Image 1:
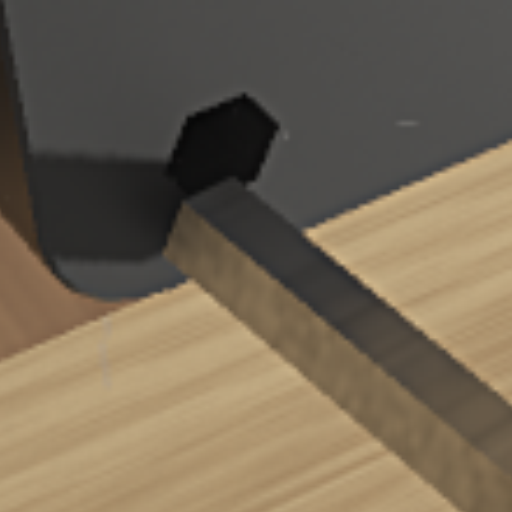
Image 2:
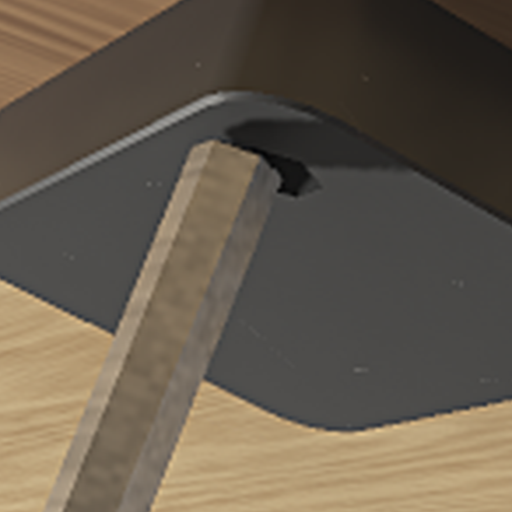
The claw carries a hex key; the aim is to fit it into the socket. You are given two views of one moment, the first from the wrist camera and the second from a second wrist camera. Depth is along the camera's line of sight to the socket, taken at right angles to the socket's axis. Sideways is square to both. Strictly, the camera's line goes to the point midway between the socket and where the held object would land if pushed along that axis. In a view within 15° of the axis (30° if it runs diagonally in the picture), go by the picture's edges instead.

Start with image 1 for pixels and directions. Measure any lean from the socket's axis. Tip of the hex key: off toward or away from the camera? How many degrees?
Toward, 3°
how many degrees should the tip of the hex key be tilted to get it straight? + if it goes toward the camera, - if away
-3°
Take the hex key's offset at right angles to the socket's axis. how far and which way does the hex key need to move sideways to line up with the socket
4.0 mm right
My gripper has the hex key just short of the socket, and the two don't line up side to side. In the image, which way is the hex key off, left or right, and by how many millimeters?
Left, 4.0 mm
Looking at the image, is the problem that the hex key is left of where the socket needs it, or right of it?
It's left of it.
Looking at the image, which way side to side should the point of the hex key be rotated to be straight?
Right
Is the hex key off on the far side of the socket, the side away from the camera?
Yes
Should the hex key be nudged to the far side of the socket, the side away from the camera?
No
